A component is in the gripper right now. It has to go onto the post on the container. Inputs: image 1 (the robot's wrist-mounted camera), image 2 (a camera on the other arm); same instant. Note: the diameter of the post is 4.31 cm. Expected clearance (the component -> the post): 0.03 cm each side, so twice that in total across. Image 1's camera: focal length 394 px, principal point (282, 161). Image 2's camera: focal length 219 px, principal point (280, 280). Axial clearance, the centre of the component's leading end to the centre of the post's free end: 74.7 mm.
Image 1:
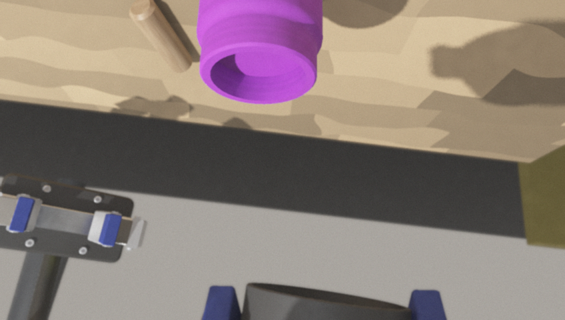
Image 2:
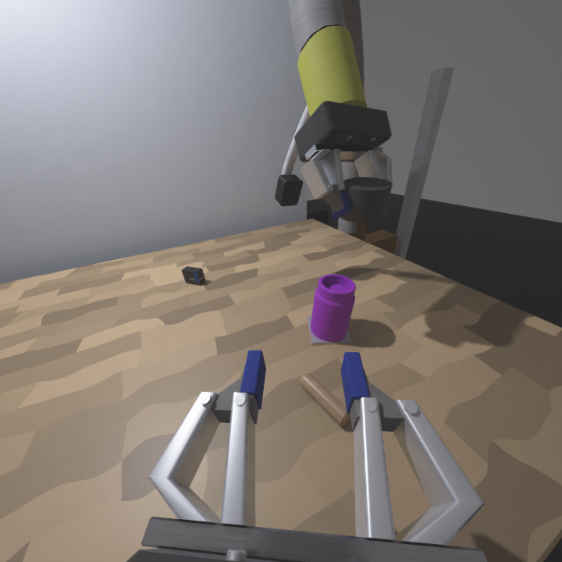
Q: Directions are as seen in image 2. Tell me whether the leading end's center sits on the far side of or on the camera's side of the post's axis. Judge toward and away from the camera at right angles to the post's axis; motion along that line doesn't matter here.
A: Far side

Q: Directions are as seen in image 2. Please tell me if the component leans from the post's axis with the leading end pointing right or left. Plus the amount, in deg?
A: 2 degrees right

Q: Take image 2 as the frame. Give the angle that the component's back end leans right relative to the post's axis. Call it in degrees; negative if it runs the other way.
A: -2

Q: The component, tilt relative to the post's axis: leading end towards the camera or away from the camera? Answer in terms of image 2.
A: Away

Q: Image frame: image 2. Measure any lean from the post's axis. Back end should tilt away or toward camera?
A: away

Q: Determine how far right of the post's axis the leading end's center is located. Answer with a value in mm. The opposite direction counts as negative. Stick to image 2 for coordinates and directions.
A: +9.7

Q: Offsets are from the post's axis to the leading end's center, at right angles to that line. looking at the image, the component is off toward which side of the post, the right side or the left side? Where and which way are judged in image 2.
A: the right side

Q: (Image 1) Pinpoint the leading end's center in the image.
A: (326, 294)

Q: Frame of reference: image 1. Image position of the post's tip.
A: (258, 79)

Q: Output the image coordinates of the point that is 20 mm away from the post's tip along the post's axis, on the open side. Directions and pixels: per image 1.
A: (256, 129)

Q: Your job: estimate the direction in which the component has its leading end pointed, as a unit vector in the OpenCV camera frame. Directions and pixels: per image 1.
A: [0.14, -0.96, 0.24]

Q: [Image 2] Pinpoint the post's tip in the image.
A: (337, 283)

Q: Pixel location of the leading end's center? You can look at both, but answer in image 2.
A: (360, 214)

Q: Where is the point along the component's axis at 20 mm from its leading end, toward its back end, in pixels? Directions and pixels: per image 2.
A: (364, 195)

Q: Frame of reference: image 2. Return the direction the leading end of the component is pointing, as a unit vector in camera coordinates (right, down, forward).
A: [0.05, 0.79, 0.62]

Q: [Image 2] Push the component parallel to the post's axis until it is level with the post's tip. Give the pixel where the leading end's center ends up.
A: (347, 275)

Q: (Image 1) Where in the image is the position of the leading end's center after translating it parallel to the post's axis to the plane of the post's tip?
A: (323, 67)
